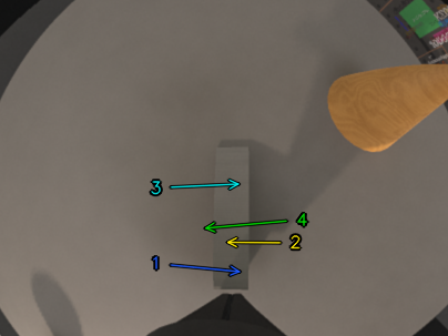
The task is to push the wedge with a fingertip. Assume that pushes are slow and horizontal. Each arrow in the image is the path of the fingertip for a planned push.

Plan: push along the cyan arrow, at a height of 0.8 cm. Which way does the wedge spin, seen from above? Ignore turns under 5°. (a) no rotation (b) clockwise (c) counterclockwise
b
